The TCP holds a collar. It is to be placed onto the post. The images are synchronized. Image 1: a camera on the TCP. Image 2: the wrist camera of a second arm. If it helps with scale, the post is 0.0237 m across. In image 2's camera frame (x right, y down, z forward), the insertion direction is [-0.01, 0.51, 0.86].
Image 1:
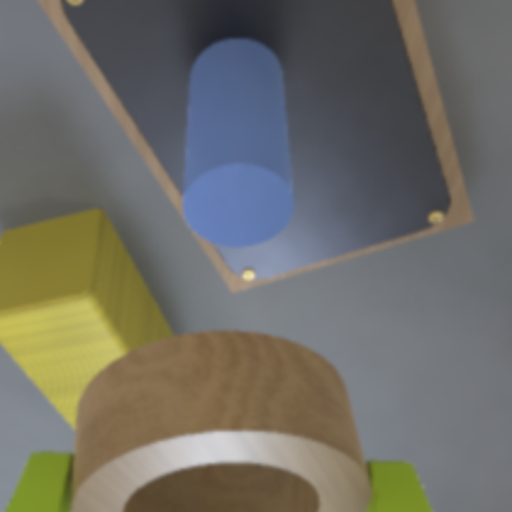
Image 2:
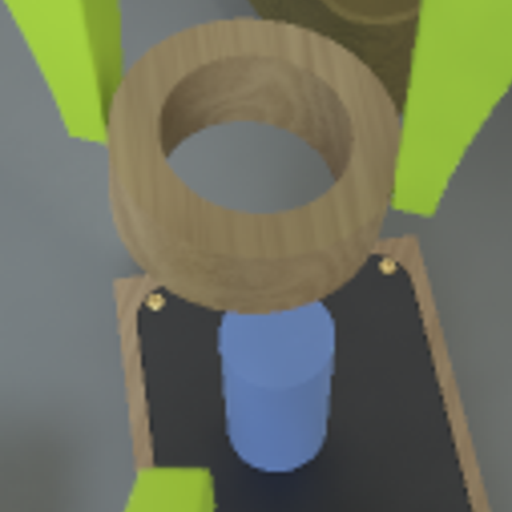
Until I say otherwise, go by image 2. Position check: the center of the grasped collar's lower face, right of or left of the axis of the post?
Left

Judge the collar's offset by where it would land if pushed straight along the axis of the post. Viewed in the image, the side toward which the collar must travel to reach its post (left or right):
Right

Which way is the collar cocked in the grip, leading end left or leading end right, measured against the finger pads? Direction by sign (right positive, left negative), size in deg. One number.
-5.5
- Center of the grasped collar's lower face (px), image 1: [212, 417]
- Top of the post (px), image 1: [238, 207]
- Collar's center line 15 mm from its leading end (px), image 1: [219, 497]
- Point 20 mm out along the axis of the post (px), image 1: [239, 276]
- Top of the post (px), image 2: [277, 335]
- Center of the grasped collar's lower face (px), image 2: [248, 193]
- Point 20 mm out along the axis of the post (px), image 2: [277, 288]
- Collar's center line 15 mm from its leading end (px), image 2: [255, 141]
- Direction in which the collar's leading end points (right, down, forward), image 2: [-0.11, 0.52, 0.85]
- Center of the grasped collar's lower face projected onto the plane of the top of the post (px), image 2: [253, 332]
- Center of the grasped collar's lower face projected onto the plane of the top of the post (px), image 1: [215, 210]
